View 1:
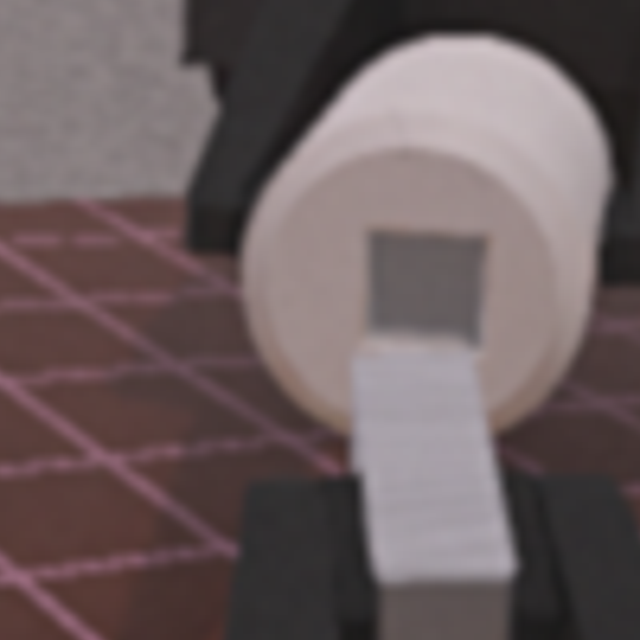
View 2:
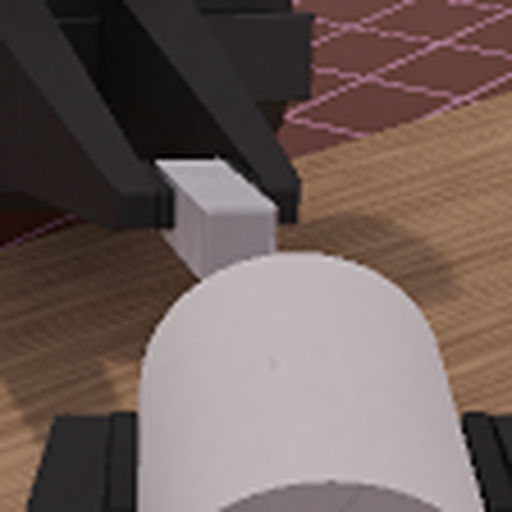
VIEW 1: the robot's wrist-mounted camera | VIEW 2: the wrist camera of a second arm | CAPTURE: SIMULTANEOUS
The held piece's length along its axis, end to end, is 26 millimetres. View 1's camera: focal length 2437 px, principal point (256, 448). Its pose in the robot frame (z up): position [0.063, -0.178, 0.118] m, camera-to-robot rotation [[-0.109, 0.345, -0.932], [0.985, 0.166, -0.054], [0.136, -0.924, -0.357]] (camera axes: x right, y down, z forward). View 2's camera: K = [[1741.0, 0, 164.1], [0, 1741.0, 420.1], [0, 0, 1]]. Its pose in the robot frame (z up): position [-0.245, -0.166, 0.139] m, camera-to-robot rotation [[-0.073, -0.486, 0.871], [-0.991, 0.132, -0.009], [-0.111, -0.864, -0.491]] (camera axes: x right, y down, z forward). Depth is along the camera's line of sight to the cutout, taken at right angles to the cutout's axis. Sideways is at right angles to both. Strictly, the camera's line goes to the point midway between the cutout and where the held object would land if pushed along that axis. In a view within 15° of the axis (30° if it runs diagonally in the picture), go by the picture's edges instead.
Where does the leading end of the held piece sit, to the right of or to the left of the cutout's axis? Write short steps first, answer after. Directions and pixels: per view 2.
Leading end at (240, 245), cutout at (278, 377)
Gap along the axis ≈ 27.2 mm
Pushed straight in, it lands at (252, 377)
Its miss has a component of 25.9 px to the left
Scale that way ≈ 11.43 px/mm
Offset = 25.9 / 11.43 = 2.3 mm
So: left
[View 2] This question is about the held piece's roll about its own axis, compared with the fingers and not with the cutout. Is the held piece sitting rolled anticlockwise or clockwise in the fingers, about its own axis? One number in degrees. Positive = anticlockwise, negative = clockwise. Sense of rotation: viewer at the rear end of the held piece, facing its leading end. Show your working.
Across its leading end, its midline runs from (203, 247) to (276, 244)
Square in the fingers, that would run from (203, 247) to (276, 244)
So it's rolled about 0°
So: 0
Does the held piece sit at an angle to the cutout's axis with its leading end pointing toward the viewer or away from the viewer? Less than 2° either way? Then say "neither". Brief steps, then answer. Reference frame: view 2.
Leading end at (240, 245)
20 mm back along its center line: (197, 203)
If it were straight, that would be at (233, 169)
The difference has a component of 27.1 px away from the viewer
At about 8.33 px/mm, that's 27.1 / 8.33 = 3.3 mm
Its rear end leans asin(3.3 / 20) = 9° that way, so its leading end points toward the viewer
So: toward
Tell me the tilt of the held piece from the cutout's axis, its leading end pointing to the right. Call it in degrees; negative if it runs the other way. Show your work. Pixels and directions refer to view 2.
Leading end at (240, 245)
20 mm back along its center line: (197, 203)
If it were straight, that would be at (233, 169)
The difference has a component of 39.2 px to the left
At about 8.99 px/mm, that's 39.2 / 8.99 = 4.4 mm
Its rear end leans asin(4.4 / 20) = 13° that way, so its leading end points to the right
So: 13
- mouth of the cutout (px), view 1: (423, 292)
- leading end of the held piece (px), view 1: (410, 403)
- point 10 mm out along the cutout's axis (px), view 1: (407, 328)
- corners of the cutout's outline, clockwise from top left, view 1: (368, 231), (485, 240), (478, 352), (363, 343)
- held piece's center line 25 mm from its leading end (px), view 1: (441, 622)
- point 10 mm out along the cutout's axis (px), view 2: (272, 324)
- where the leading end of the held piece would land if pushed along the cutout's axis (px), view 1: (454, 294)
